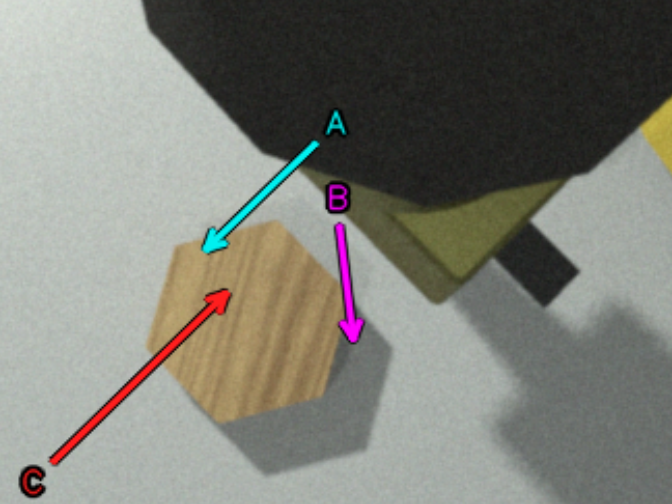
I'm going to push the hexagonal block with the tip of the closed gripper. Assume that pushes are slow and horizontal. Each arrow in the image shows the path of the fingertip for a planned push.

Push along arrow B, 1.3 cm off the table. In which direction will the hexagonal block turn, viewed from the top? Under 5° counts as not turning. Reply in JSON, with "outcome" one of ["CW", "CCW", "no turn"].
{"outcome": "CW"}
